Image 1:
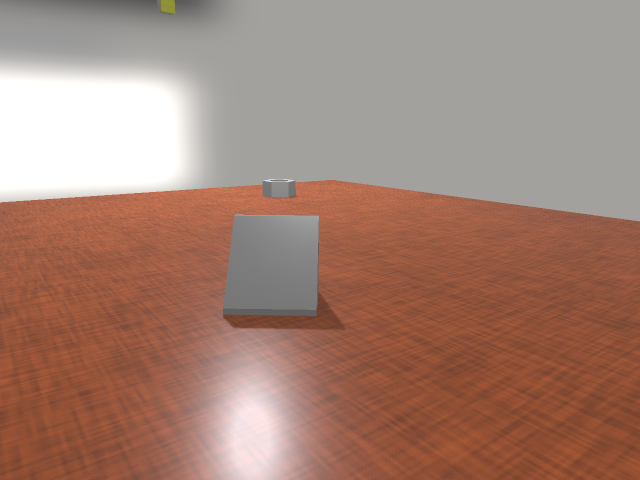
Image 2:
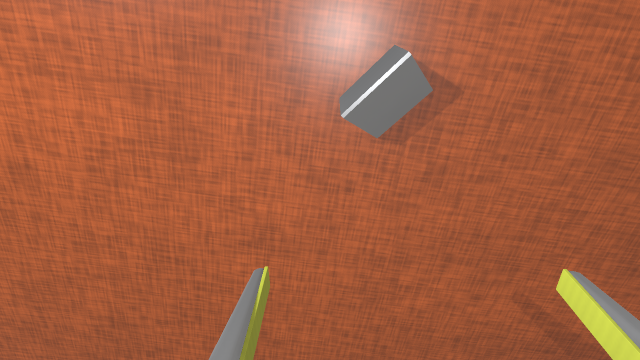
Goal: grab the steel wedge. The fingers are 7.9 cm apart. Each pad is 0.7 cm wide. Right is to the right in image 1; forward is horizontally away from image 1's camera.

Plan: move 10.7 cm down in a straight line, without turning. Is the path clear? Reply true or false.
true
